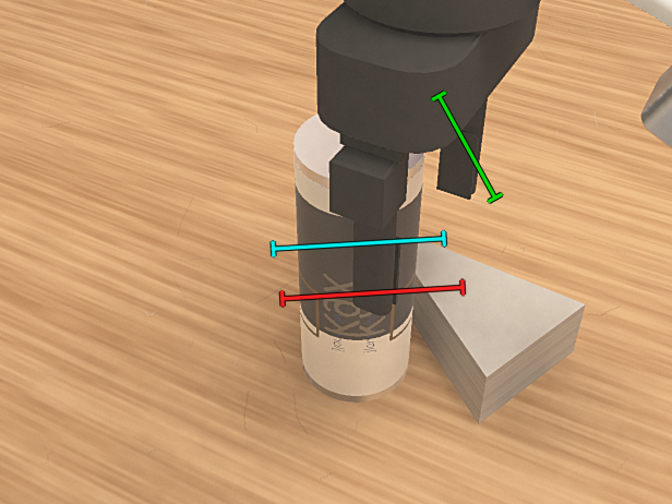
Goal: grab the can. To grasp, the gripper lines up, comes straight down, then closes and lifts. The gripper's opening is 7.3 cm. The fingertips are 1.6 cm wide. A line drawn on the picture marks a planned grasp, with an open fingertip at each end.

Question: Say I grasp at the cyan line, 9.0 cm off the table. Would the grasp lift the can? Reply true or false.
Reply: true
